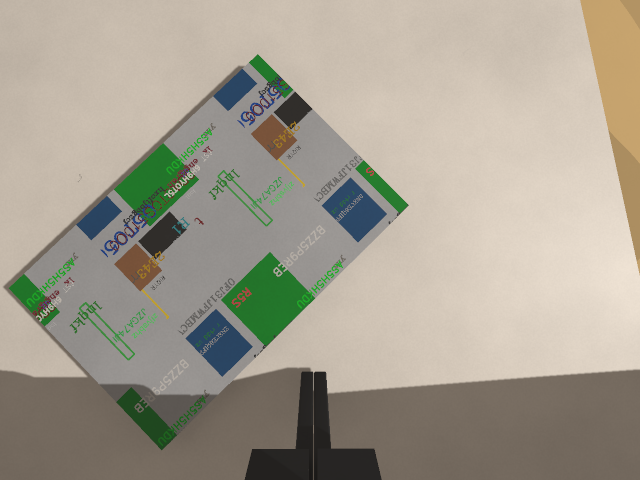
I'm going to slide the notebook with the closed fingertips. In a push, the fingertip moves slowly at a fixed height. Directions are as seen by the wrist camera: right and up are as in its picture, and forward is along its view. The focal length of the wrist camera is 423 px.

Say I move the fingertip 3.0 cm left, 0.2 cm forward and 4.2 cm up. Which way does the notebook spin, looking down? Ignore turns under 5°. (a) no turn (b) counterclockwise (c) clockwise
a
